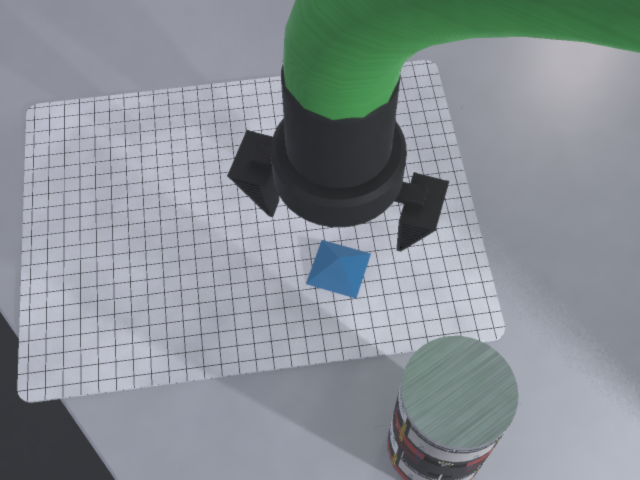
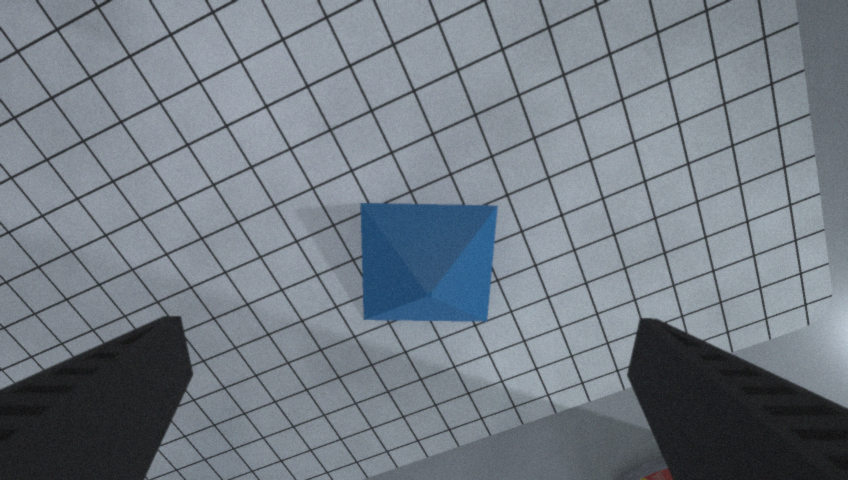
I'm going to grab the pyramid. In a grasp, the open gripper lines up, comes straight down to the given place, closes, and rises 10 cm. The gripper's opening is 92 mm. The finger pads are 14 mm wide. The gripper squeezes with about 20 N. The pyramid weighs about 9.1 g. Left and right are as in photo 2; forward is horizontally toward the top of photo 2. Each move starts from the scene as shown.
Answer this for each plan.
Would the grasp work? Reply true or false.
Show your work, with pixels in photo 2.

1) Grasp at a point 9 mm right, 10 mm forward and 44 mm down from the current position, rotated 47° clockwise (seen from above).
Open fingertips: [325, 98] and [544, 325]
Their height above the table: 9 mm
Way in: clear.
The fingers overlap it by 4 mm from their tips.
They meet a corner or a slope.
That's too steep for friction to hold.
Answer: false

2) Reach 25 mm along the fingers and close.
Open fingertips: [229, 286] and [593, 288]
Their height above the table: 28 mm
Way in: clear.
Between the pads: nothing. They close 10 mm short of it.
Answer: false
